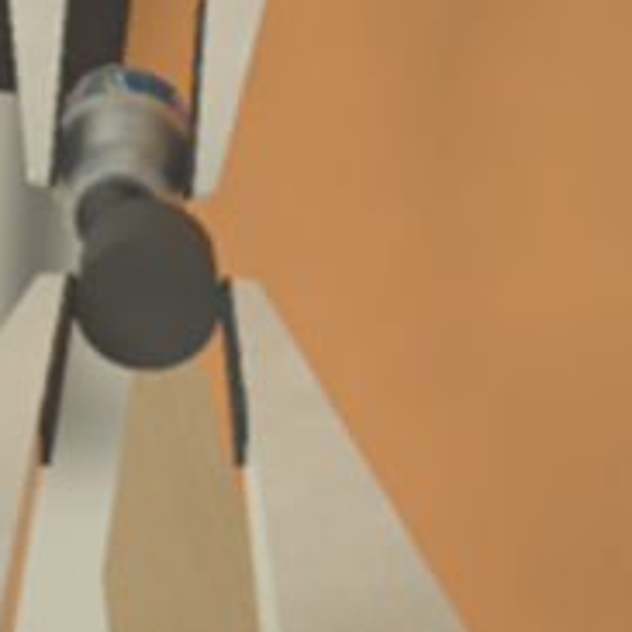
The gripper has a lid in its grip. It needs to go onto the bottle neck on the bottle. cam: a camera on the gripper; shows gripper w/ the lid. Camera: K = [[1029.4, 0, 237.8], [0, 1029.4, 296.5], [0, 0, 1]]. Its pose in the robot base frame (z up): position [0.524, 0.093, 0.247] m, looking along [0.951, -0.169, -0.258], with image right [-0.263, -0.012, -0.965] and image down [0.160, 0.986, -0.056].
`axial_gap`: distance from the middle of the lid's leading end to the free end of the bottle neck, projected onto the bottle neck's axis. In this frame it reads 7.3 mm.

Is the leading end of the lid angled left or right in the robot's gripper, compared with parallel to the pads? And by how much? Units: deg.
left, 1 degree
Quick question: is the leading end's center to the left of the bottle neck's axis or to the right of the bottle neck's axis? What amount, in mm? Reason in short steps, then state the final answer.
Leading end at (148, 262), bottle neck at (115, 219)
Gap along the axis ≈ 7.3 mm
Pushed straight on, it lands at (148, 247)
Its miss has a component of 35.1 px right
Scale that way ≈ 5.55 px/mm
Offset = 35.1 / 5.55 = 6.3 mm
Answer: right, 6.3 mm
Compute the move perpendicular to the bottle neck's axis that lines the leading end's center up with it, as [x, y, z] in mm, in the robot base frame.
[-1.7, -4.2, 6.5]
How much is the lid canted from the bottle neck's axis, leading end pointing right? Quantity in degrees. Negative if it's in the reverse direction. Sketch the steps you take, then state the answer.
Leading end at (148, 262)
10 mm back along its center line: (148, 285)
If it were straight, that would be at (147, 284)
The difference has a component of 0.7 px right
At about 6.0 px/mm, that's 0.7 / 6.0 = 0.1 mm
Its rear end leans asin(0.1 / 10) = 1° that way, so its leading end points left
Answer: -1
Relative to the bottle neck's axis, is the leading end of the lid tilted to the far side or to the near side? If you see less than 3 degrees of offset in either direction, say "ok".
ok
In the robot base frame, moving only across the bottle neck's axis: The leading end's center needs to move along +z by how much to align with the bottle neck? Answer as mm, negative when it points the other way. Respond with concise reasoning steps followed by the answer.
Move right ≈ -6.3 mm, along [-0.15, 0.04, -0.99]
Move to the far side ≈ -4.8 mm, along [0.55, 0.83, -0.05]
z: -6.3 × -0.99 + -4.8 × -0.05 = 6.5 mm
Answer: 6.5
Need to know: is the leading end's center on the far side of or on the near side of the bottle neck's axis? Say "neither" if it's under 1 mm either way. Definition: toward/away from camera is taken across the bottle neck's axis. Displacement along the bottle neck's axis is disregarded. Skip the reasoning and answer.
far side
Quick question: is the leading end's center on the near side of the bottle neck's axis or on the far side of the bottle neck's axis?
far side
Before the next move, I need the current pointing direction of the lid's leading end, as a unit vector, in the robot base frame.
[0.81, -0.57, -0.13]
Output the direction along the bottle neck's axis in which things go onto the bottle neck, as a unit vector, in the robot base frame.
[0.82, -0.55, -0.15]
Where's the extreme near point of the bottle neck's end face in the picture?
(119, 171)
